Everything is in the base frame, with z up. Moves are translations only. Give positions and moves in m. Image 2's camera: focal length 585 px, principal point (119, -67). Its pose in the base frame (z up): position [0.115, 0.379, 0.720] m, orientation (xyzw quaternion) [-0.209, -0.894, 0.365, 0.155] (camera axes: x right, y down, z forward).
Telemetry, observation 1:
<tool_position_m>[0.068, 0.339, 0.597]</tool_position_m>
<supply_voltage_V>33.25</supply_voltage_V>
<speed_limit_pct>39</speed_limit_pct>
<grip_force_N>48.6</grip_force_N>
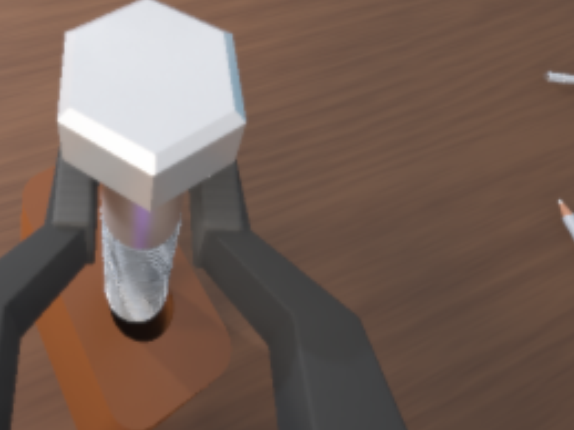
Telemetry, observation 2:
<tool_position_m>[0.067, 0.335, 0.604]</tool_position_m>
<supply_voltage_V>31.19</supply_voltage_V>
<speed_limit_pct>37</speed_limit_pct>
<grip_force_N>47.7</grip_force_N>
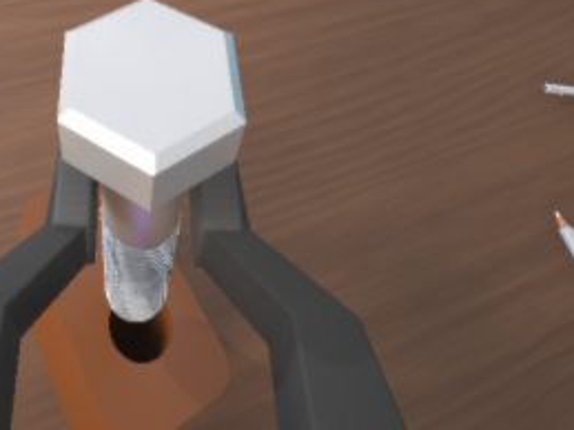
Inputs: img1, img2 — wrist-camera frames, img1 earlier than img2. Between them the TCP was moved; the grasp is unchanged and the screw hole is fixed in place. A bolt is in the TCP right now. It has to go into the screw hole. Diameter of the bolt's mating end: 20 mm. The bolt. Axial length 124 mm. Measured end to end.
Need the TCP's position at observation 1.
[0.068, 0.339, 0.597]

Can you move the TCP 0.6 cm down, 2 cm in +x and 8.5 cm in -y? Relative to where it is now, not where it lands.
[0.020, -0.085, -0.006]
